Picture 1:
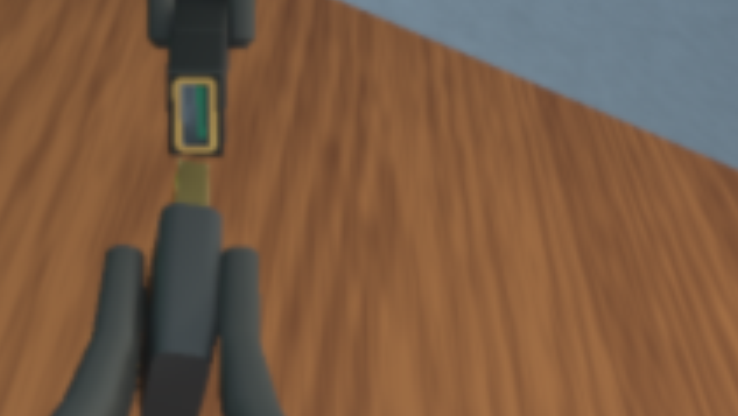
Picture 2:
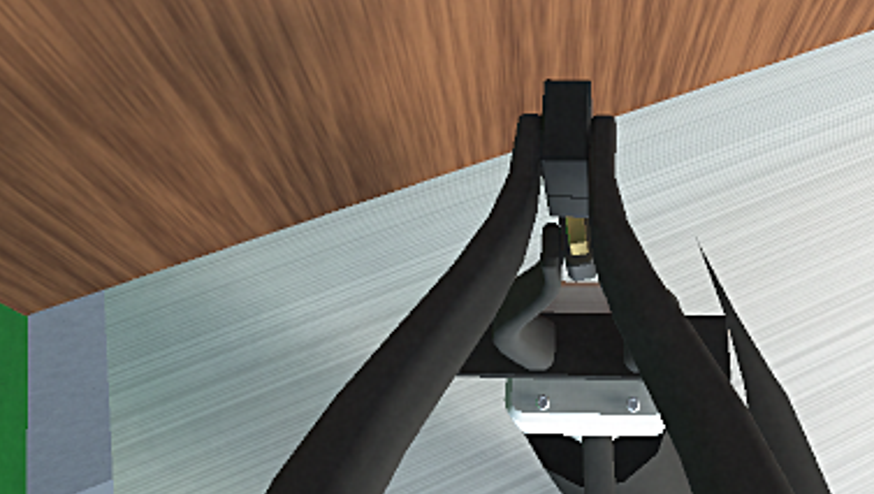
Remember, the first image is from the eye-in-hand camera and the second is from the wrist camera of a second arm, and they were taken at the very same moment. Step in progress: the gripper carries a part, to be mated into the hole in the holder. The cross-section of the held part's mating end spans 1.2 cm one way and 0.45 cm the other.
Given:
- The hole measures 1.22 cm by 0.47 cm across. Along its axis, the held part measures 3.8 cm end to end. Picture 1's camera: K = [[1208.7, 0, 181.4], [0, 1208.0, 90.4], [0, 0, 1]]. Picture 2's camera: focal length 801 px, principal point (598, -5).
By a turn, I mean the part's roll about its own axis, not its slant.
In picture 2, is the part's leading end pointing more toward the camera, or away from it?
toward
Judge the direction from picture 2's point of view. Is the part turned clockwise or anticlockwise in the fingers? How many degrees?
10° anticlockwise
